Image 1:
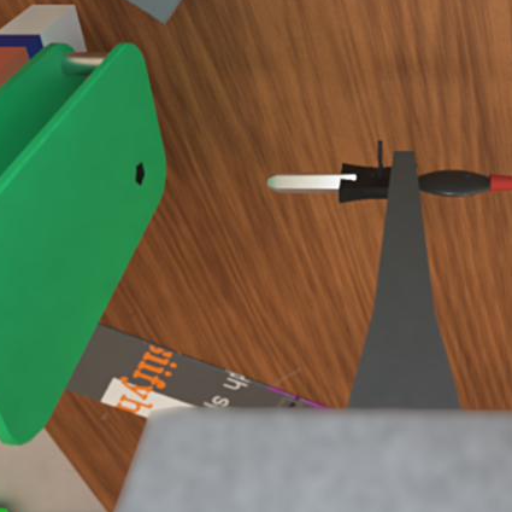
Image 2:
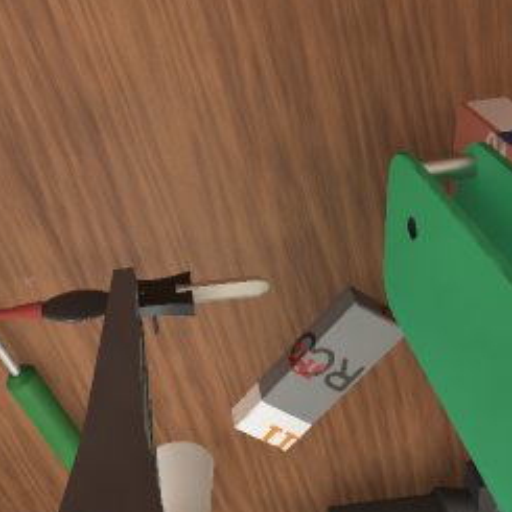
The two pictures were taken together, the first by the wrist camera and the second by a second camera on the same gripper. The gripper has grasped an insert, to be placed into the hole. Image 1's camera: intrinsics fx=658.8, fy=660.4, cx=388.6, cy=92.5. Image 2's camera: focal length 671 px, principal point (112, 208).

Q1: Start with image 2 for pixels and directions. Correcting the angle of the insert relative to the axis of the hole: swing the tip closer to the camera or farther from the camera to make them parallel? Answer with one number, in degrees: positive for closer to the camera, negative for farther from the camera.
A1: 0
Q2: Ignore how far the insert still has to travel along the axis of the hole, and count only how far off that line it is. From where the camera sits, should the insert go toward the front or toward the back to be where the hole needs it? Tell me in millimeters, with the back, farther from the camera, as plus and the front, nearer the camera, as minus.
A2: +4 mm
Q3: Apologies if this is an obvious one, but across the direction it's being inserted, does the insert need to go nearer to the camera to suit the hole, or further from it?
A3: further
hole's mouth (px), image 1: (139, 173)
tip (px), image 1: (268, 182)
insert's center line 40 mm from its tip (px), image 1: (469, 182)
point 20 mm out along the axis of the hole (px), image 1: (232, 174)
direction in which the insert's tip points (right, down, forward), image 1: [-1.00, 0.00, 0.02]
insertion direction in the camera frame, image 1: [-1.00, 0.00, 0.02]
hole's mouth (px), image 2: (412, 228)
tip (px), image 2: (267, 285)
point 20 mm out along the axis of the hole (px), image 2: (308, 240)
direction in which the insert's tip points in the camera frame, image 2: [0.99, -0.12, -0.09]
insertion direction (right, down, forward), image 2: [0.99, -0.12, -0.09]
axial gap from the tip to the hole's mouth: 29 mm
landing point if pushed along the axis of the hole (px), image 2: (426, 267)
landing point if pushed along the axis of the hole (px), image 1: (122, 182)
